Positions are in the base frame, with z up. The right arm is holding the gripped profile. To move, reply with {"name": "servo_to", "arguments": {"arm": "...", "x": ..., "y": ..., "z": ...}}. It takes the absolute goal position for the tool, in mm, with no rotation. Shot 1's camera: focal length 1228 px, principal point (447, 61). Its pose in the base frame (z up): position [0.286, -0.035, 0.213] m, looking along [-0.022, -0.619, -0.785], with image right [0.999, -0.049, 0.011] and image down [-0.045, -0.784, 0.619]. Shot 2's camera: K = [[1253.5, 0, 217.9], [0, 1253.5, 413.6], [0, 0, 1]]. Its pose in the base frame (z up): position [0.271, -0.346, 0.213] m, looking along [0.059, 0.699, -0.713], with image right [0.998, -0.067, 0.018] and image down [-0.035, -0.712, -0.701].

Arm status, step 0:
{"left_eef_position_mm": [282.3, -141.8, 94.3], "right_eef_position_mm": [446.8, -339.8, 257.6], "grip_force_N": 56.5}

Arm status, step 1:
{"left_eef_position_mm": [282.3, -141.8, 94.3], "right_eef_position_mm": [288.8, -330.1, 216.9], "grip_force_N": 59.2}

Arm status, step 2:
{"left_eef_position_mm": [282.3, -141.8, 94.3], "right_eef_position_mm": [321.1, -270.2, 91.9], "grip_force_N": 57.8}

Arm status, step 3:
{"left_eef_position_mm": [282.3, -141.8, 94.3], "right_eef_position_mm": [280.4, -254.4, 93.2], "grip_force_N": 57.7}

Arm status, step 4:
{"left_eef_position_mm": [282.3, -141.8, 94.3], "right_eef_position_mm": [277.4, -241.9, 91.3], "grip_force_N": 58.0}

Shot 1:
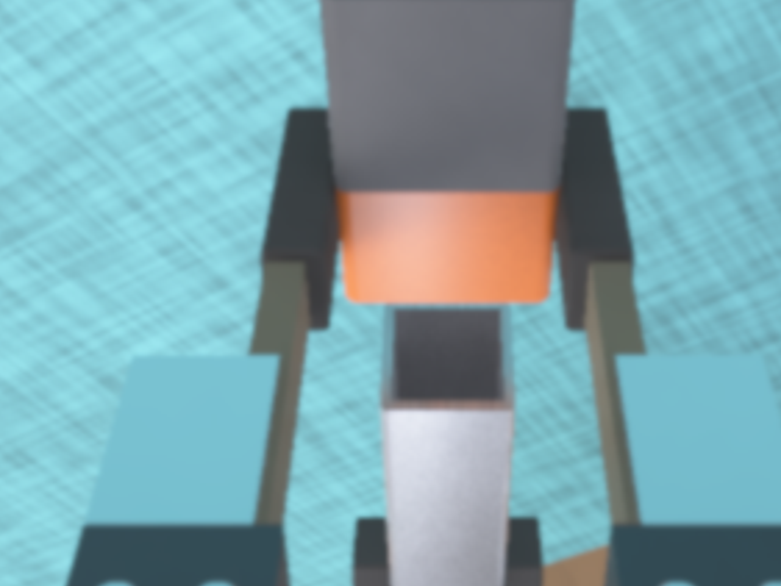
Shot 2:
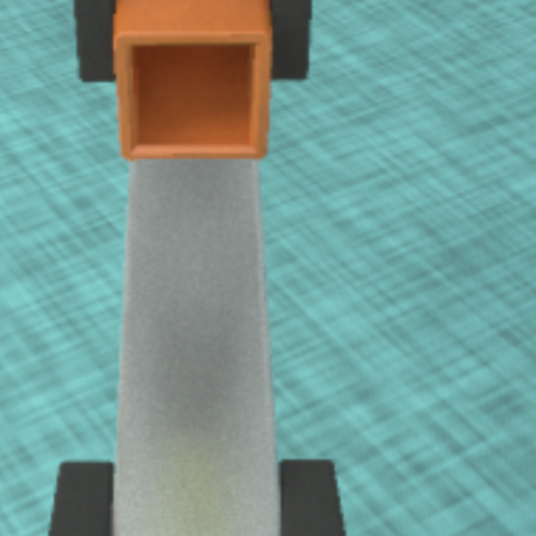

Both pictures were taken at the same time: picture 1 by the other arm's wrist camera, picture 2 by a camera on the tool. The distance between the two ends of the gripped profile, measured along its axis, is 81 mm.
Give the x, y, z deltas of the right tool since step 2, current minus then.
[-43.7, 28.3, -0.6]
